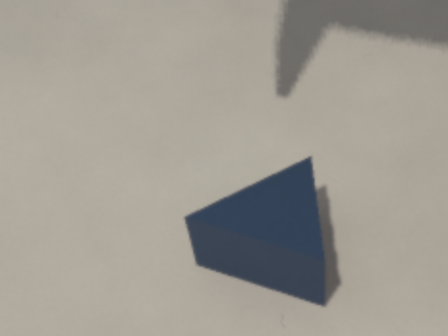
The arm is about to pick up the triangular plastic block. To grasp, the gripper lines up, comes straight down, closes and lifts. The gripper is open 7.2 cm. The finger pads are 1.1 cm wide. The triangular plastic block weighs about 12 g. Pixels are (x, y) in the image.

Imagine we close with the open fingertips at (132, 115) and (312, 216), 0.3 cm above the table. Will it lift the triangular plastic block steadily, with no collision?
No.
